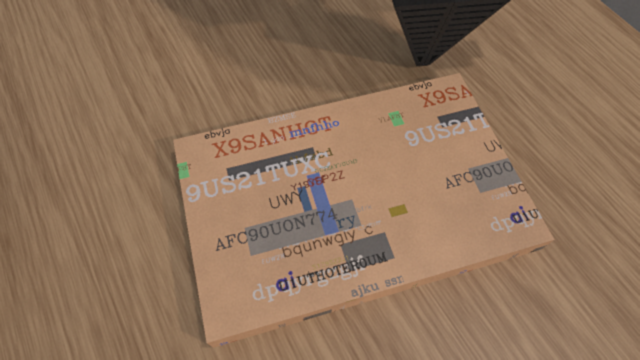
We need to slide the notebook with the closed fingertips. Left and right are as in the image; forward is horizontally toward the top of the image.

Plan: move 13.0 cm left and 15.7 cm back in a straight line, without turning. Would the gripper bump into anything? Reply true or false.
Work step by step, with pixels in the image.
Path of the gripper's tip: (420, 57) to (135, 355)
Height above the table: 0.4 cm to 0.4 cm
After 2.4 cm, a finger hits the notebook at (414, 83).
Answer: true
